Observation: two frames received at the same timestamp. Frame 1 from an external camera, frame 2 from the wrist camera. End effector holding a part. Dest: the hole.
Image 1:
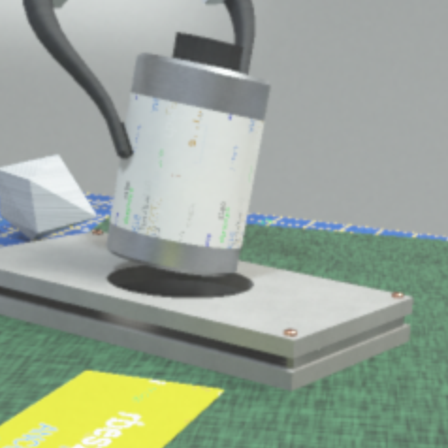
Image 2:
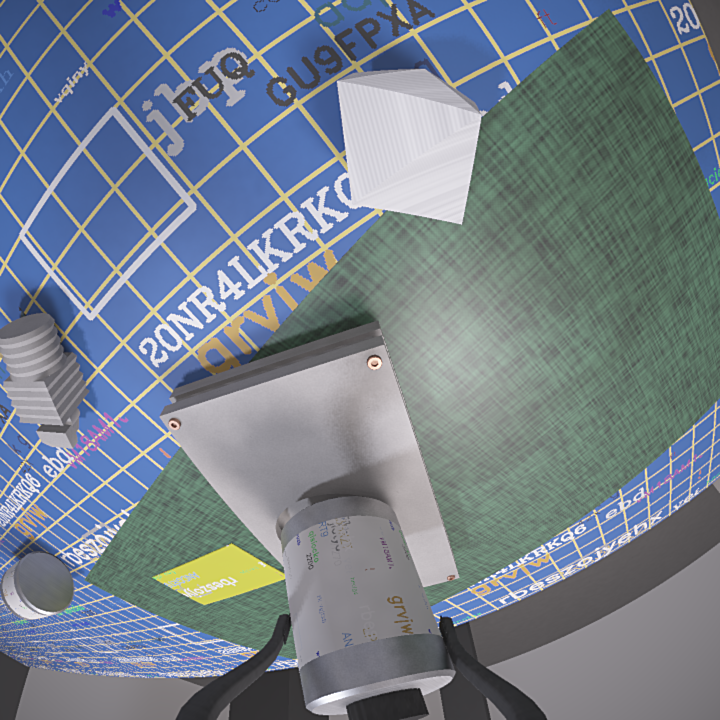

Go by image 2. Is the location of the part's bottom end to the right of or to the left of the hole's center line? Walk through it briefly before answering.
Leading end at (339, 530), hole at (337, 532)
Gap along the axis ≈ 6.4 mm
Pushed straight in, it lands at (338, 521)
Its miss has a component of 2.2 px right
Scale that way ≈ 1.86 px/mm
Offset = 2.2 / 1.86 = 1.2 mm
Answer: right
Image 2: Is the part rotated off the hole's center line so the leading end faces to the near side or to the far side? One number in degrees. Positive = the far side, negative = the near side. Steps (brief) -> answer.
If it were straight, the part would be seen about 55° from end-on
It's seen about 56° from end-on
Its tail end leans 56 - 55 = 1° to the far side, so its leading end points to the near side
Answer: -1
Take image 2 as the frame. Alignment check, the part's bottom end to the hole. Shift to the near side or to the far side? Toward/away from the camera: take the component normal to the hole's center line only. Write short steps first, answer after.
Image 2: leading end at (339, 530), hole at (337, 532)
Image 1: leading end at (171, 262), hole at (181, 280)
Let g be the gap along the axis, d the offset away from image 2's camera, and s the offset to the right in image 2
s ≈ 1.2 mm
In image 2 it looks -0.7 mm out along the axis: 0.82 g + 0.57 d = -0.7
In image 1 it looks 8.5 mm out along the axis: 0.97 g - 0.2 d + 0.12 s = 8.5
Solving: g = 6.4 mm, d = -10.5 mm
Answer: far side
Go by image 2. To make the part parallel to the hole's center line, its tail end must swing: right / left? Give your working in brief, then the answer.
Leading end at (339, 530)
50 mm back along its center line: (360, 616)
If it were straight, that would be at (342, 618)
The difference has a component of 18.5 px right
At about 2.27 px/mm, that's 18.5 / 2.27 = 8.1 mm
Its tail end leans asin(8.1 / 50) = 9° that way, so its leading end points left
Answer: left
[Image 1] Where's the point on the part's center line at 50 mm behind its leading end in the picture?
(189, 155)
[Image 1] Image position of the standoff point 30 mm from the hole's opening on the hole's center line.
(182, 216)
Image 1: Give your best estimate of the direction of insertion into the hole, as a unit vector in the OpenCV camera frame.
[-0.08, 0.95, 0.31]
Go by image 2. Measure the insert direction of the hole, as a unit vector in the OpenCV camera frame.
[-0.06, -0.50, 0.86]
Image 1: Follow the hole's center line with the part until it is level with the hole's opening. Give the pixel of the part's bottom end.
(171, 275)
